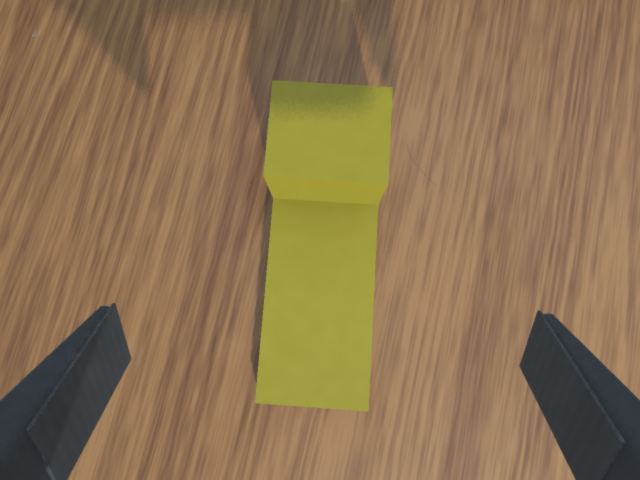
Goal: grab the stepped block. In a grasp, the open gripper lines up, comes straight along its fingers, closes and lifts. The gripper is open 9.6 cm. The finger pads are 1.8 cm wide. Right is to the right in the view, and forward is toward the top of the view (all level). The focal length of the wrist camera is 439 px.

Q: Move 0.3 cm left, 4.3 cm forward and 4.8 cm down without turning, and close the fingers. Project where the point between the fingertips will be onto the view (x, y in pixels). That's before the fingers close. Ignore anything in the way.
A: (317, 209)

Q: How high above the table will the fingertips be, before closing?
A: 2.5 cm

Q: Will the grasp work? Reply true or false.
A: false
